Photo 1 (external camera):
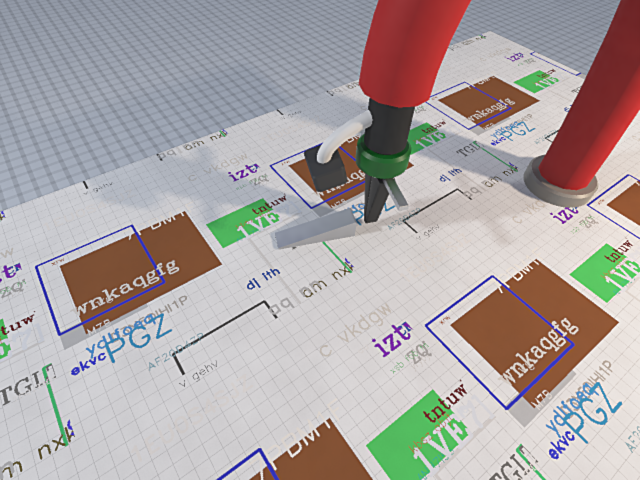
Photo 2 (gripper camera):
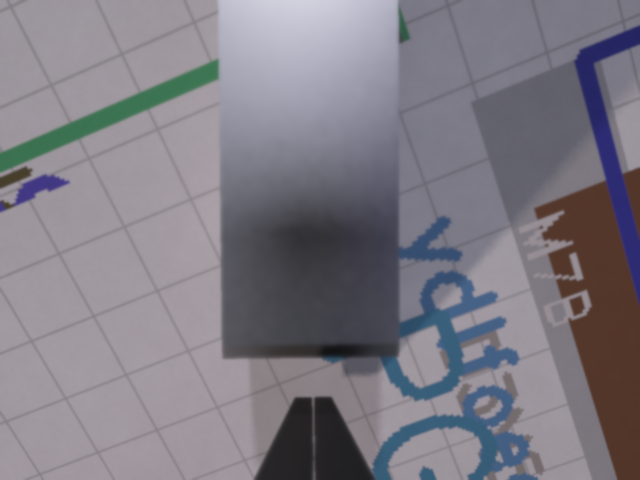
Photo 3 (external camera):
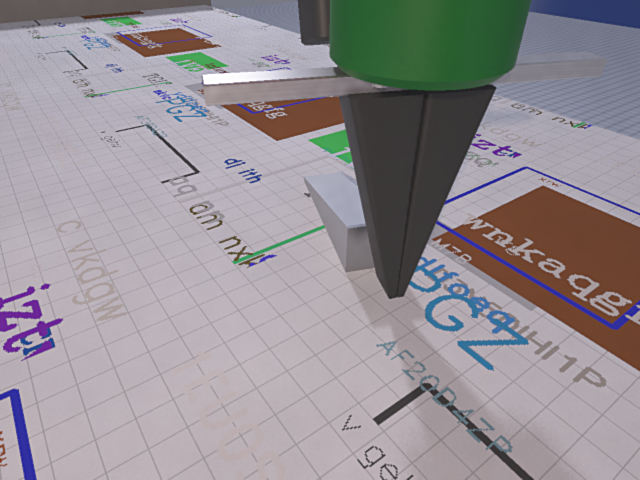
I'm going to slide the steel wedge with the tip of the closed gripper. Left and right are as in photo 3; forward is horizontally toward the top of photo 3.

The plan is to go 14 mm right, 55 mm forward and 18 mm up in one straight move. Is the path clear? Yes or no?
No
